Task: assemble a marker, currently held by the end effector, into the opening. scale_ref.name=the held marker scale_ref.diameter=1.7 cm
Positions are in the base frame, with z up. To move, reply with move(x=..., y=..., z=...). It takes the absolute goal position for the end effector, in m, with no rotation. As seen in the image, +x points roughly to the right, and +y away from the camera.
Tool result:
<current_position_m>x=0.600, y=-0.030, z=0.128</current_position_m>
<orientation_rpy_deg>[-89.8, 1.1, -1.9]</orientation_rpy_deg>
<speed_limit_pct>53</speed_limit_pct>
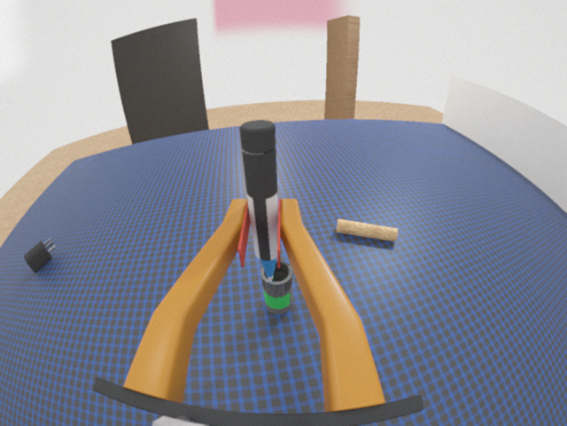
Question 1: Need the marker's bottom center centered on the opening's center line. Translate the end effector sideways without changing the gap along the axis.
move(x=0.605, y=-0.014, z=0.128)

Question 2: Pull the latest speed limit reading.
53%

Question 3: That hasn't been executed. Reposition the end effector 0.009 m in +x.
move(x=0.609, y=-0.030, z=0.128)
